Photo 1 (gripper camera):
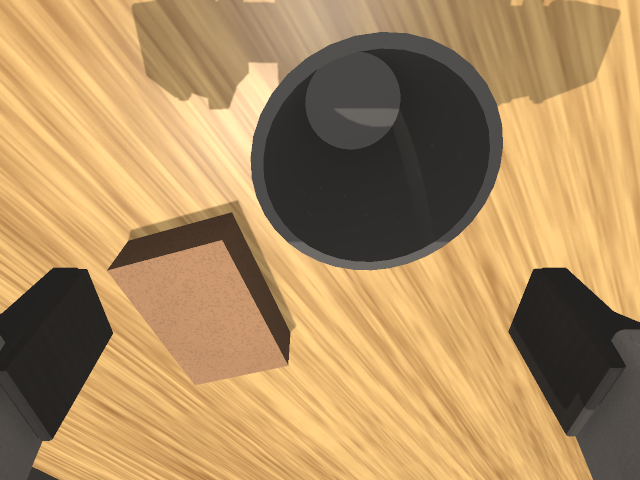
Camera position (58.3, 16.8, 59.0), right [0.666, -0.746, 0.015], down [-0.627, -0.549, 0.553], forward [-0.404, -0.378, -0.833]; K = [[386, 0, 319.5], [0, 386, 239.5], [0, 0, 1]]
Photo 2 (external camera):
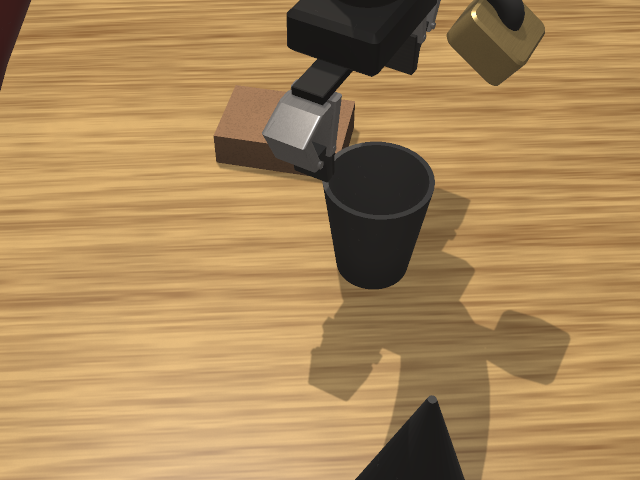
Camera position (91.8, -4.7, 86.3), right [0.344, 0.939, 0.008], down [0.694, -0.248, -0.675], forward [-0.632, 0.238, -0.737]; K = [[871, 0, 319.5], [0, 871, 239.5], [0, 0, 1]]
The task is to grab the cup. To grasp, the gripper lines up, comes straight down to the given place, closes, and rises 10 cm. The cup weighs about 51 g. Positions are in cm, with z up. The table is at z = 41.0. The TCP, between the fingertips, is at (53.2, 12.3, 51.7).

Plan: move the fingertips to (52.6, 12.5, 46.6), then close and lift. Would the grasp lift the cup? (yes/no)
no

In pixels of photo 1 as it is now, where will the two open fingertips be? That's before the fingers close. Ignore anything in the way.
(153, 213) and (443, 214)
